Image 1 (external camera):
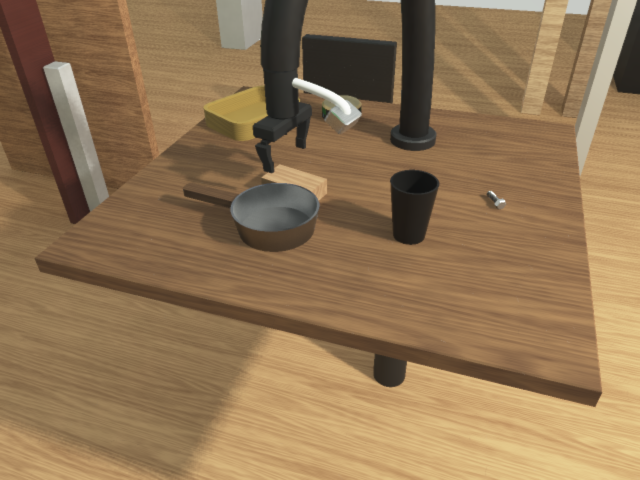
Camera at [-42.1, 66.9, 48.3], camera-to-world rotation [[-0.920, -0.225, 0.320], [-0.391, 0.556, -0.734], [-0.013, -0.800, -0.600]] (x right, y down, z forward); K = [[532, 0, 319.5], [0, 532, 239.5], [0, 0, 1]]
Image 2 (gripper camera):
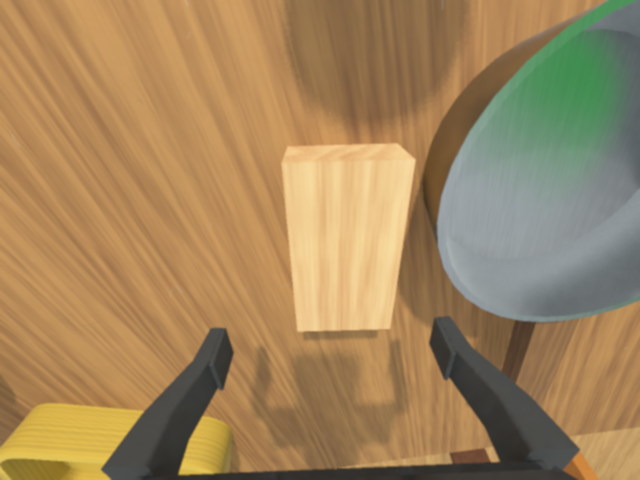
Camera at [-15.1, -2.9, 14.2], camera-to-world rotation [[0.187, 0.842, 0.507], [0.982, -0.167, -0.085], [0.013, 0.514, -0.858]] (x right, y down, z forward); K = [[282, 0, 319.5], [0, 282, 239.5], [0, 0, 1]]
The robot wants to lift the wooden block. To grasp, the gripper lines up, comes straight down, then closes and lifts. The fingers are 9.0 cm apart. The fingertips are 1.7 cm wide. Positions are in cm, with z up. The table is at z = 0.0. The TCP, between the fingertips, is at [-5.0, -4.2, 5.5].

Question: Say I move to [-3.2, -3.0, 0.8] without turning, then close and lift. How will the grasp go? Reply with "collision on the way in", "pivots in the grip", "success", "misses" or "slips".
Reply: success

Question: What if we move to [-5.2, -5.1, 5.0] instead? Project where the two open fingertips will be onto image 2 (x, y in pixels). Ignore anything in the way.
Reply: [212, 330] and [406, 320]

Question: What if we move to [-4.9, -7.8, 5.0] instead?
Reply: [163, 343] and [351, 333]

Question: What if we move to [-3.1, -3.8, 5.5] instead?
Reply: [251, 364] and [438, 356]

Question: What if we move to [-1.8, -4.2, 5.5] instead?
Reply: [252, 381] and [430, 372]

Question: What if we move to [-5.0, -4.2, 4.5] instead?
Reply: [235, 323] and [423, 313]

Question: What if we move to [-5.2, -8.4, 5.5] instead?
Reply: [142, 349] and [337, 339]

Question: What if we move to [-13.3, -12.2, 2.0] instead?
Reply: [10, 172] and [216, 159]

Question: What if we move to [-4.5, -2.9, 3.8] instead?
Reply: [266, 314] and [444, 305]
